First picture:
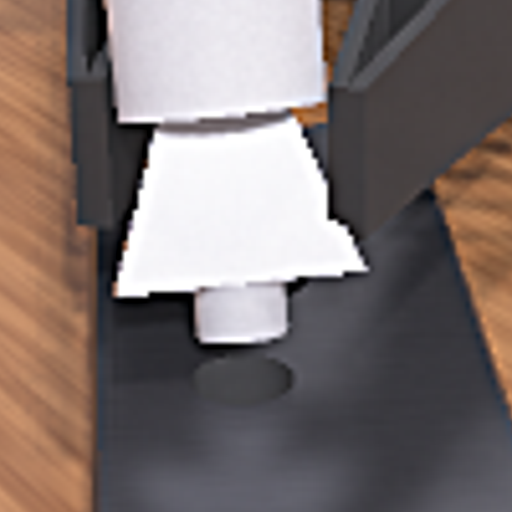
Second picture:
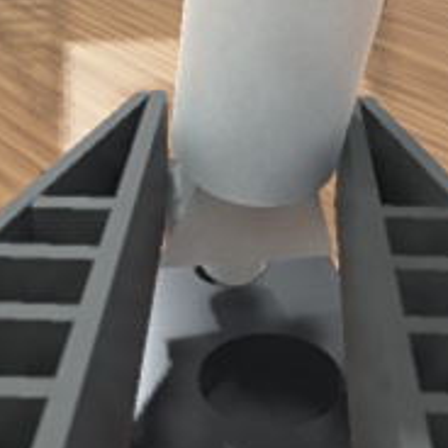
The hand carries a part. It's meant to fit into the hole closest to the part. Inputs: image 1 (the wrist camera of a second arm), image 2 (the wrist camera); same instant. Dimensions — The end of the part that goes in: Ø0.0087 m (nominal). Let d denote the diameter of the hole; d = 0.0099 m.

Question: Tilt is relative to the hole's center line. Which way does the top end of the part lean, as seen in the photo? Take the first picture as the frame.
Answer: Left
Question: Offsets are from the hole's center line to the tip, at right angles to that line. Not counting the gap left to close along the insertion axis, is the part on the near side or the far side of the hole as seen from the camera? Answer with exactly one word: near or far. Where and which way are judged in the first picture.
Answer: far
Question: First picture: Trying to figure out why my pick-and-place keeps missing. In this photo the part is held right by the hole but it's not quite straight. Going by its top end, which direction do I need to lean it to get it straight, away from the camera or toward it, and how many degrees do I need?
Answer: Toward the camera, 17.9°
